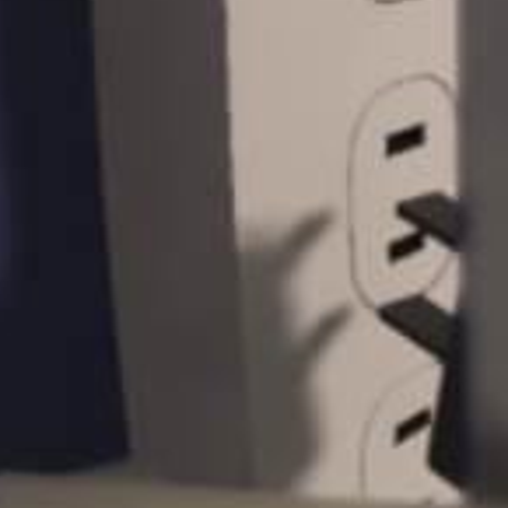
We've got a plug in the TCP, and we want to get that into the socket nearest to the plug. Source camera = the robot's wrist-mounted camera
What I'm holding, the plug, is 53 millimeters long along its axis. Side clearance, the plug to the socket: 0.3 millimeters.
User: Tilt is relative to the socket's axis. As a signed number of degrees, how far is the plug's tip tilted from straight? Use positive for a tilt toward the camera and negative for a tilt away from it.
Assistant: -4°

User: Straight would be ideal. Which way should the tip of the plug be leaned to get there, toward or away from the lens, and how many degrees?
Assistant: Toward the lens, 4°

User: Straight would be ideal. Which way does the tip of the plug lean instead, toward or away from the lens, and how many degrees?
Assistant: Away from the lens, 4°

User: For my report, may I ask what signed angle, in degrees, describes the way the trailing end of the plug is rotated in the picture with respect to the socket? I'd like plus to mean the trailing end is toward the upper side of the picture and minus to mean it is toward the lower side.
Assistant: -17°

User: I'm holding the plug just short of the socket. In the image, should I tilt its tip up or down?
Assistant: Down

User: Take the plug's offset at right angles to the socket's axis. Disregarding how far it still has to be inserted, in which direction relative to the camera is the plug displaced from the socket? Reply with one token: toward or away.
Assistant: toward

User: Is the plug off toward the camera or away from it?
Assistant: toward

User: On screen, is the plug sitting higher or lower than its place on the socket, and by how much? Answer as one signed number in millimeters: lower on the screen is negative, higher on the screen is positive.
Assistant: -6.5 mm

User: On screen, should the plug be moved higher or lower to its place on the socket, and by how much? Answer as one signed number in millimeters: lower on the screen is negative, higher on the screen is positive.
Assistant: +6.5 mm

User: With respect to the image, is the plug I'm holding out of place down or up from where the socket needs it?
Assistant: down
